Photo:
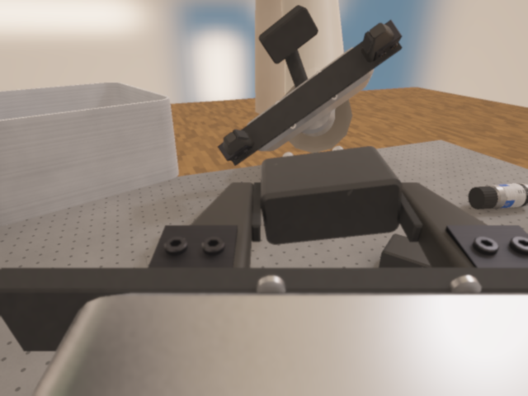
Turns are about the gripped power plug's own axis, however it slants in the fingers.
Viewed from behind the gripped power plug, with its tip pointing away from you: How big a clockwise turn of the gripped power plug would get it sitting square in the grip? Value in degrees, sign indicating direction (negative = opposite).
8

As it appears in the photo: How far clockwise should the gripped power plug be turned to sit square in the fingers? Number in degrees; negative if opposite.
8

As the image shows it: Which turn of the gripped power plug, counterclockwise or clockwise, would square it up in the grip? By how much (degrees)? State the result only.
8° clockwise
